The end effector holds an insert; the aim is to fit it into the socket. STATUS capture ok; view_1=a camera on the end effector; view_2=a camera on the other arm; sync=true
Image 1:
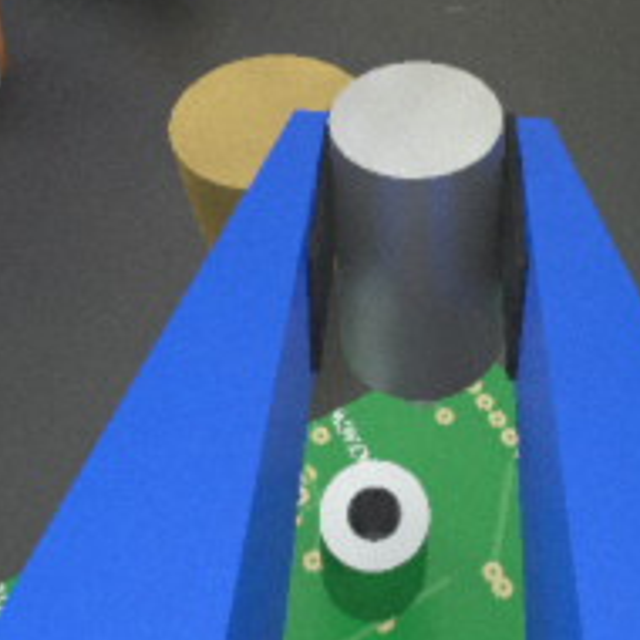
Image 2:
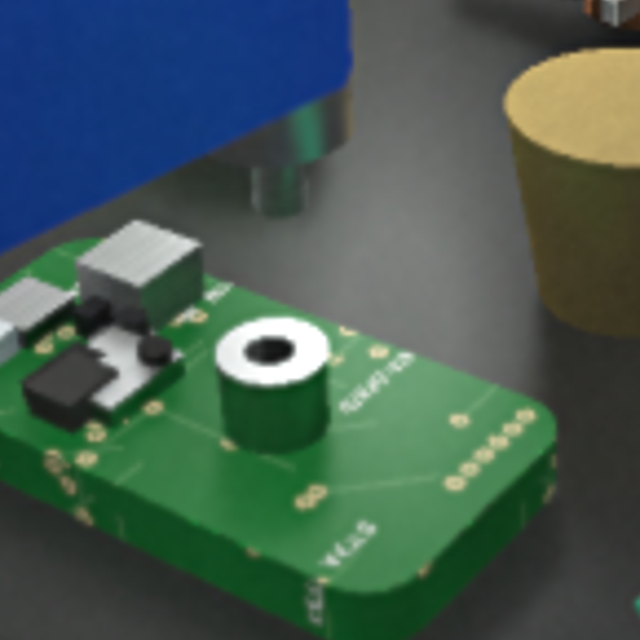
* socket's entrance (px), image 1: x=374, y=513
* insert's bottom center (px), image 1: x=423, y=384
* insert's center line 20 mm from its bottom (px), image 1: x=418, y=220
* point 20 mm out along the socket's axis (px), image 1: x=375, y=375
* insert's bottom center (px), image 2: x=281, y=206
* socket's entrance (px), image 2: x=271, y=350
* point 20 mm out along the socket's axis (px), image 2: x=257, y=168
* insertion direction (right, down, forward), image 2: [0.09, 0.81, 0.58]
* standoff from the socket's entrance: 18.1 mm
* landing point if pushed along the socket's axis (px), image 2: x=293, y=372
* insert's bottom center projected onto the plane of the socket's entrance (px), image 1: x=418, y=507
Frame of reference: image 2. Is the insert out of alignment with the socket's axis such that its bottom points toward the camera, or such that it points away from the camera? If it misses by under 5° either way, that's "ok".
ok
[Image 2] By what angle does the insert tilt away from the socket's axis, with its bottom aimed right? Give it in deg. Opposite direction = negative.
0.9
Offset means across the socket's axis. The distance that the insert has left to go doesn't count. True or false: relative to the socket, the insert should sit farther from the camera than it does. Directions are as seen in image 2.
True
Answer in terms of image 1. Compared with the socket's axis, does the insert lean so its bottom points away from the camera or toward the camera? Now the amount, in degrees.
0.1° away
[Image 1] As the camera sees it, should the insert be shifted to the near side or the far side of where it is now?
the near side
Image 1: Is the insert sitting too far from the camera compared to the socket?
Yes
